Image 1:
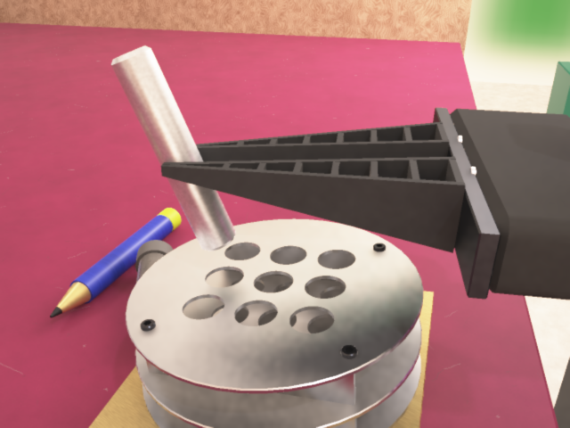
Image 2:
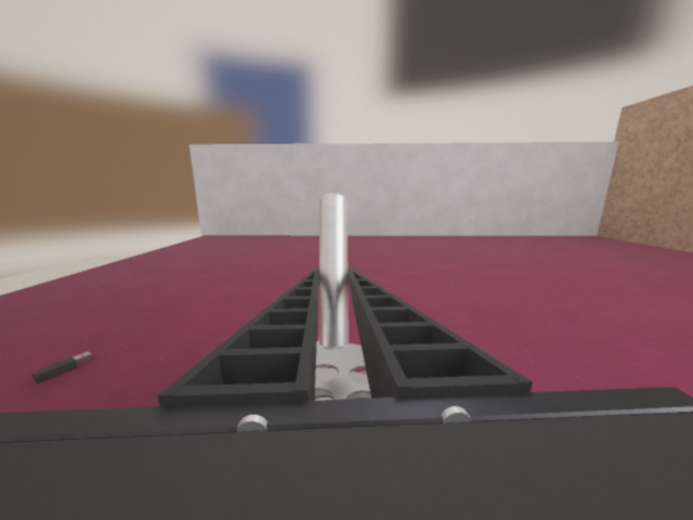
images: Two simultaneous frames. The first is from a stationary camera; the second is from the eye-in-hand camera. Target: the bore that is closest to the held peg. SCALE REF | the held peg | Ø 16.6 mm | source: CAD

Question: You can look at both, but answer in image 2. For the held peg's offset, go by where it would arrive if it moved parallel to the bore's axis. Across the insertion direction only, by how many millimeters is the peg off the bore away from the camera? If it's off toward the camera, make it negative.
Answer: +1.7 mm
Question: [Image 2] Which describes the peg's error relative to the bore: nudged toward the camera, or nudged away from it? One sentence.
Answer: It's nudged away from the camera.
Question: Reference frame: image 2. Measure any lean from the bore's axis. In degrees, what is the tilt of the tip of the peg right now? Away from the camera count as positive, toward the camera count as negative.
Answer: -17°
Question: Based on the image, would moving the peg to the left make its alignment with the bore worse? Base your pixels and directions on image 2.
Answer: No
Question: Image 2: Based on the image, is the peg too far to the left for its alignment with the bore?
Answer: No
